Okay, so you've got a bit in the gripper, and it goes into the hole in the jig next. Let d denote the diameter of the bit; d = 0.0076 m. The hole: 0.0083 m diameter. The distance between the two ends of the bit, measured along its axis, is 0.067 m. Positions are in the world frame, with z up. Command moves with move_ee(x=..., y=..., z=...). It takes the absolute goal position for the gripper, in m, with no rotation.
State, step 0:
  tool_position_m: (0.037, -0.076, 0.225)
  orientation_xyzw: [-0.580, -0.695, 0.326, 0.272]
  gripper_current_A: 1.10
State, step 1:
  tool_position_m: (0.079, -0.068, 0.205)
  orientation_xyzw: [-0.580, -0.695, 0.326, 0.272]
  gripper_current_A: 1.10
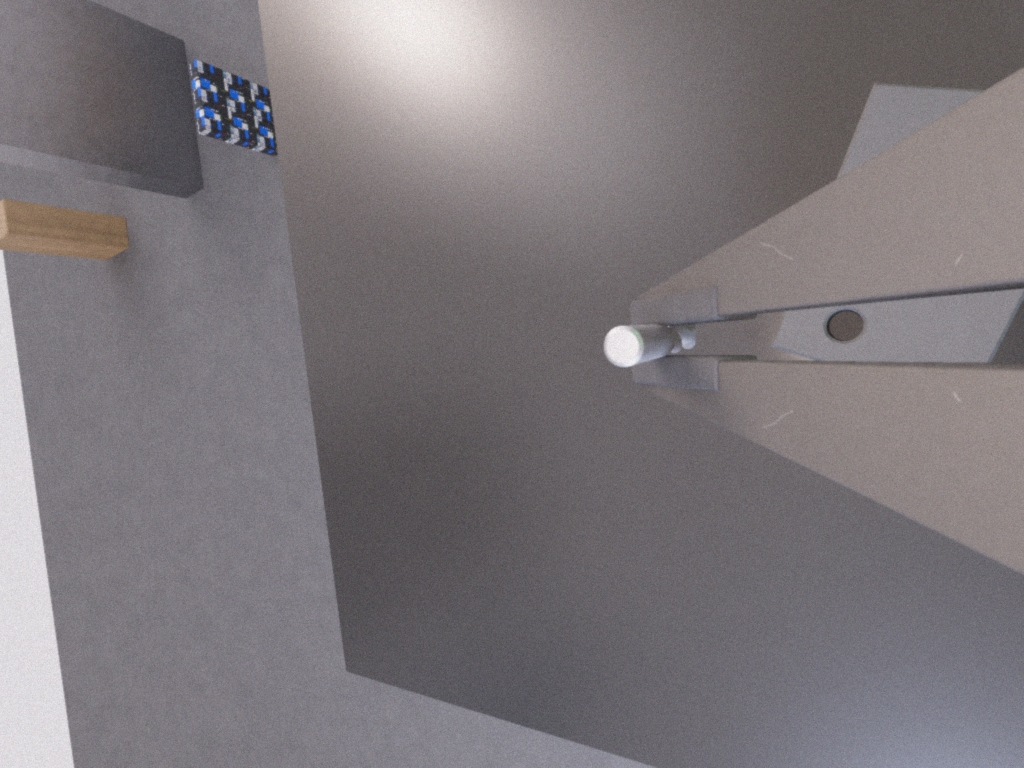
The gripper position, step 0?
(0.037, -0.076, 0.225)
